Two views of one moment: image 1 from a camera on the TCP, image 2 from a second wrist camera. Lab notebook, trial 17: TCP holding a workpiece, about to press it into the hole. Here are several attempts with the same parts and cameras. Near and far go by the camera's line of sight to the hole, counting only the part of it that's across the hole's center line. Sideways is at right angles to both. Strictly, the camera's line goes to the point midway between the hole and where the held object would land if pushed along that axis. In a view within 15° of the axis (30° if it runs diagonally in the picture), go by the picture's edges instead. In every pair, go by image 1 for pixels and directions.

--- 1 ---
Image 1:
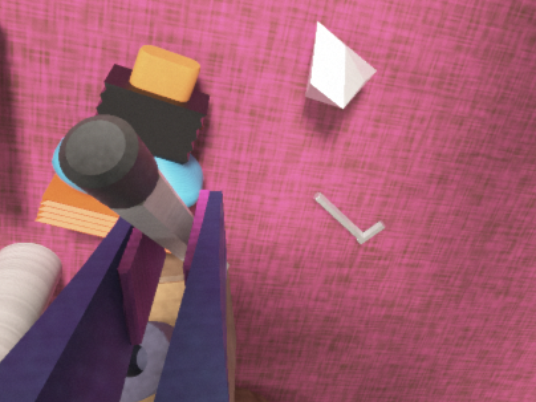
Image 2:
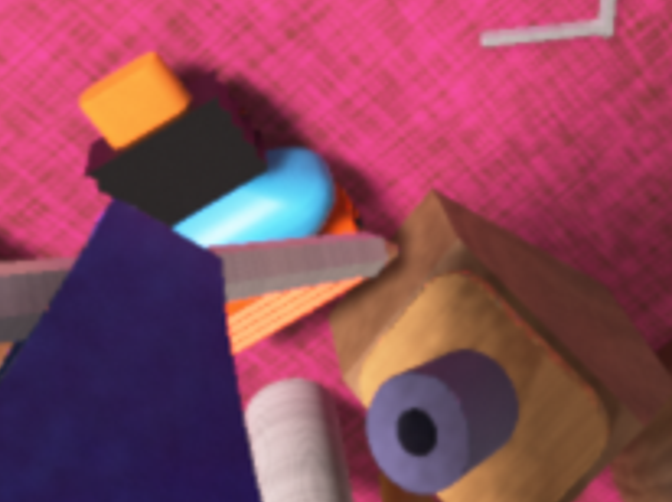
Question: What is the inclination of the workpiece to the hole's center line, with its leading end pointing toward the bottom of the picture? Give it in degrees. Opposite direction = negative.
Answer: 0
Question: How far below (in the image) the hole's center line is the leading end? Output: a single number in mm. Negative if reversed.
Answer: -24.0
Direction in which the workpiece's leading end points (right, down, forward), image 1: [-0.08, 0.40, 0.91]

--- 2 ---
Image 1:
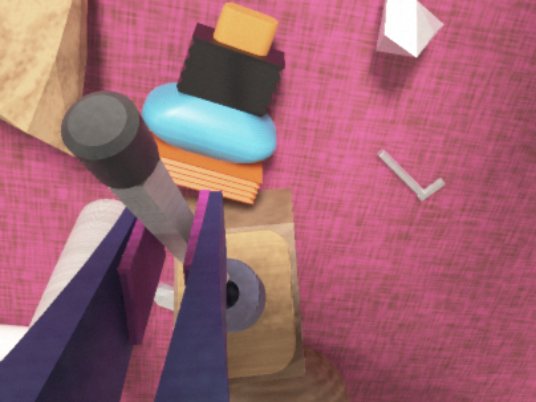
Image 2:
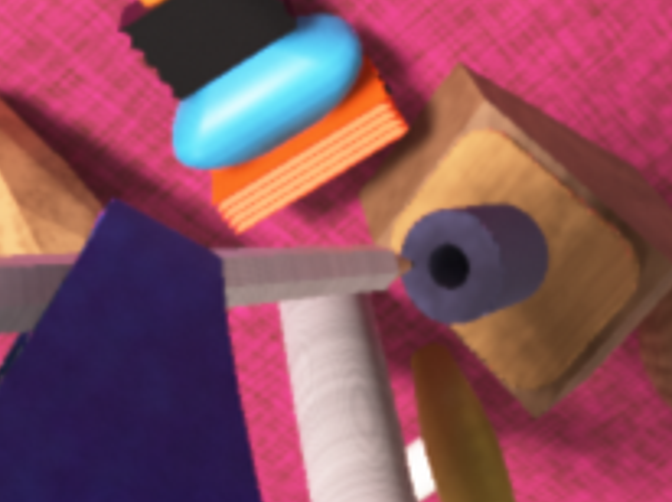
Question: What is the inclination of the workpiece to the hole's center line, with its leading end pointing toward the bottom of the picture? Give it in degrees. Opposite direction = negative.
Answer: 3
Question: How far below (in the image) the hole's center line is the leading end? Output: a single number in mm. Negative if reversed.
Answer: -2.1
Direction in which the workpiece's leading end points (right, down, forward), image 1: [-0.07, 0.45, 0.89]

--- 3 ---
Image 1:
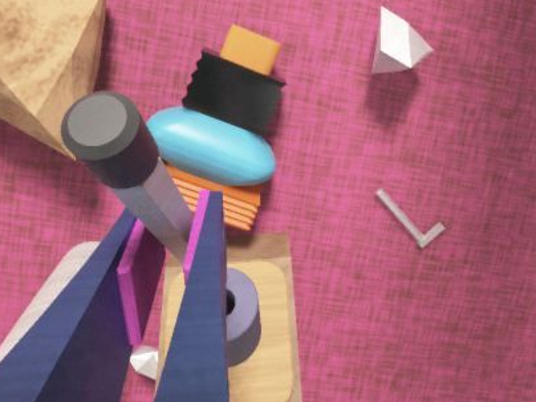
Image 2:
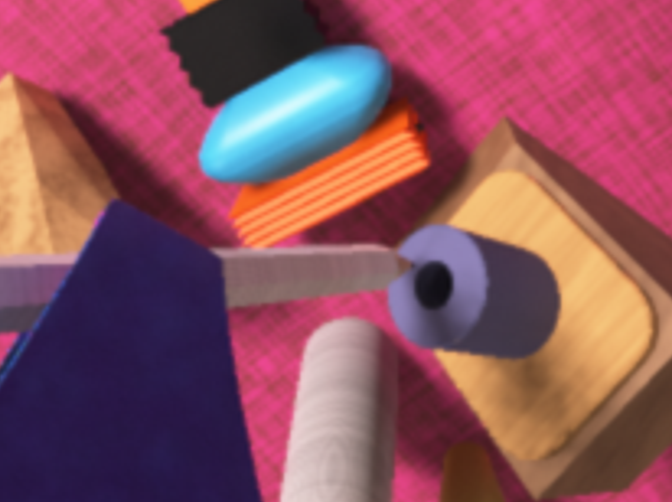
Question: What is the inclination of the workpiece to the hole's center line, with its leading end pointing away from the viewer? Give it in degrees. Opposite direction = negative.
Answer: 13
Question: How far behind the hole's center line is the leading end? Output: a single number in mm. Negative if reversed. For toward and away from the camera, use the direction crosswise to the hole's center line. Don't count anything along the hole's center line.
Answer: 4.7
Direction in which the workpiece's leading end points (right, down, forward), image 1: [-0.07, 0.45, 0.89]
